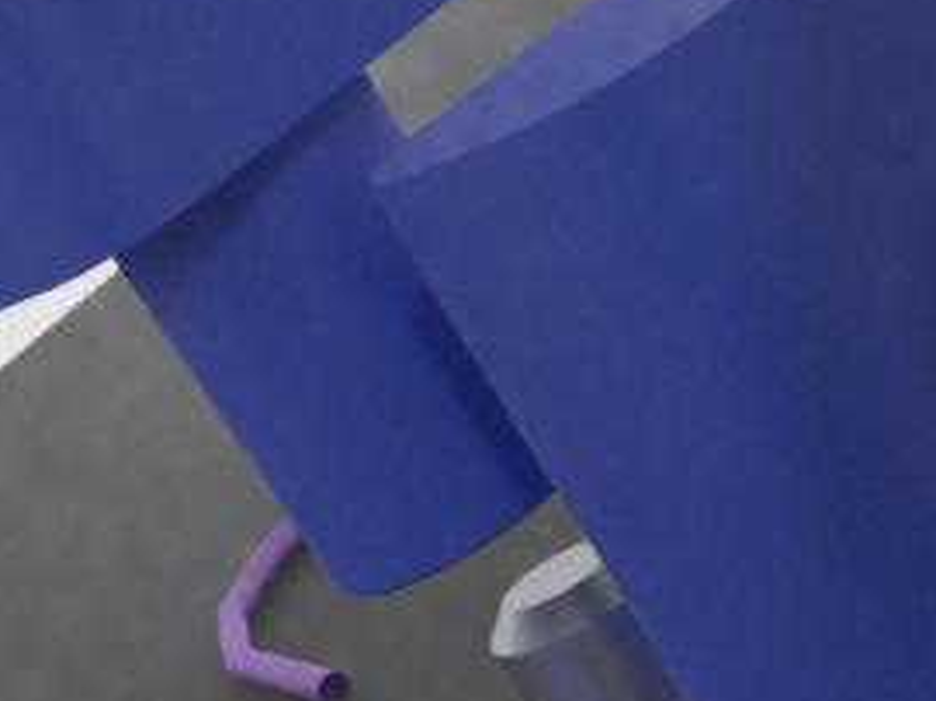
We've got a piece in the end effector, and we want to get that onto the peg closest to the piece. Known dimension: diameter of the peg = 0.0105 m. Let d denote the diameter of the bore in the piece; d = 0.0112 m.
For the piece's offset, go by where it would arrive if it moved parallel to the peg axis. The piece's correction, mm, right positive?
2 mm
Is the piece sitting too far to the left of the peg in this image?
Yes
